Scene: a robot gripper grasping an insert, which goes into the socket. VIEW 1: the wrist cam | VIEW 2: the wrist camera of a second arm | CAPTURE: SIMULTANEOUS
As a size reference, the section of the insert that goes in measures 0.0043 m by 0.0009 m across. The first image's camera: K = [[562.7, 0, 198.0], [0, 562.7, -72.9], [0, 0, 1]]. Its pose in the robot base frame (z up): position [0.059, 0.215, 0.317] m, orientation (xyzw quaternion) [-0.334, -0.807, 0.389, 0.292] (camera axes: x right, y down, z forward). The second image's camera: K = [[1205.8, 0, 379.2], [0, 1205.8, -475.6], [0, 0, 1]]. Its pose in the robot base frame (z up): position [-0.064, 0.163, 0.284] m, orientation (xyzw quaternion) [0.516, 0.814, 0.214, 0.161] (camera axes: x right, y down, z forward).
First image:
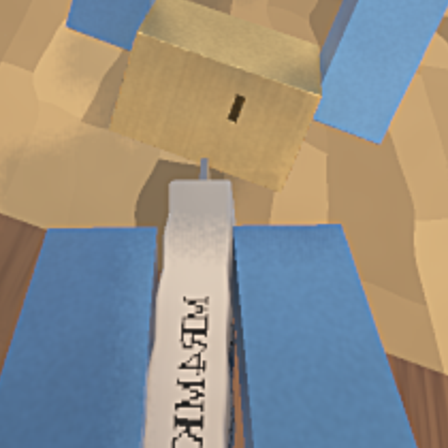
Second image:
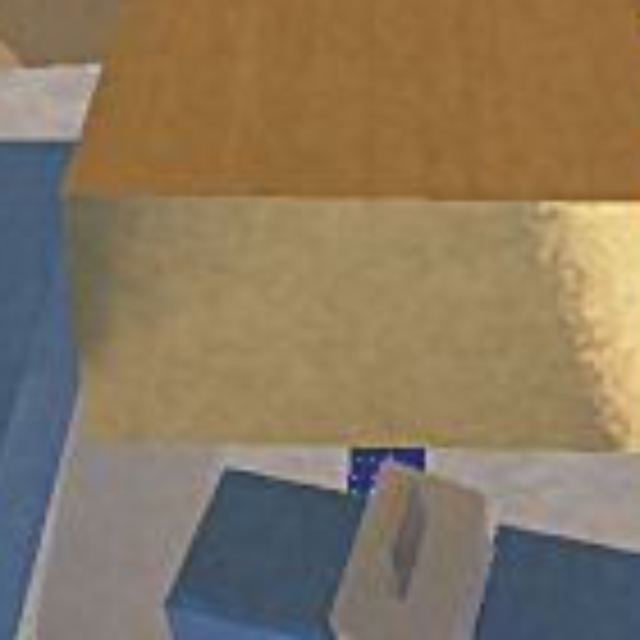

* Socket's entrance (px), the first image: [236, 109]
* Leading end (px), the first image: [206, 169]
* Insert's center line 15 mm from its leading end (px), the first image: [198, 287]
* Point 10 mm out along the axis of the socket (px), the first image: [228, 151]
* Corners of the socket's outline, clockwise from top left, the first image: [236, 94], [245, 97], [236, 123], [227, 120]
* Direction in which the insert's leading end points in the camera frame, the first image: [0.06, -0.46, 0.89]
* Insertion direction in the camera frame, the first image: [0.17, -0.28, 0.95]
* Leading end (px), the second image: [396, 511]
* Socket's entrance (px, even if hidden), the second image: [443, 320]
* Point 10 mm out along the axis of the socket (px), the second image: [440, 450]
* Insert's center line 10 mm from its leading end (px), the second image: [420, 596]
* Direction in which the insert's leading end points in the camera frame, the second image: [-0.15, -0.89, -0.43]
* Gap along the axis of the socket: 14.9 mm
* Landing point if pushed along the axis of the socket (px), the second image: [397, 322]
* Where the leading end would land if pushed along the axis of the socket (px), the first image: [221, 102]

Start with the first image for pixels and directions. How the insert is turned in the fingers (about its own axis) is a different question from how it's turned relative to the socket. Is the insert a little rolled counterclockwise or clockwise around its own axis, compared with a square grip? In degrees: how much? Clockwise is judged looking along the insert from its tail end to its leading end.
6 deg counterclockwise

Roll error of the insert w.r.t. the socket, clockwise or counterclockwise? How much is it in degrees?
21 deg counterclockwise

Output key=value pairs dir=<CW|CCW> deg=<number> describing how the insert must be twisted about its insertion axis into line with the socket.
dir=CW deg=21

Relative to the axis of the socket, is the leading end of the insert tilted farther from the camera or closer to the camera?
Closer

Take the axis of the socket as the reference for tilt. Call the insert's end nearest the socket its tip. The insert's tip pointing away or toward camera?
toward

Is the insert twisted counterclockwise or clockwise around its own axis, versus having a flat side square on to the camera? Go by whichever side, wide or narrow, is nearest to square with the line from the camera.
Counterclockwise

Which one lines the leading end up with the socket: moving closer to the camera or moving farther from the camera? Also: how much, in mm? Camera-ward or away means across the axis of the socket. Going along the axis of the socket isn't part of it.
0.5 mm farther

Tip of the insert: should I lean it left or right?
Right.

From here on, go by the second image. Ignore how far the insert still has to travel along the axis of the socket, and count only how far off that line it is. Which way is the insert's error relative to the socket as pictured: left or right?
Left

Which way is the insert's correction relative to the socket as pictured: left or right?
Right
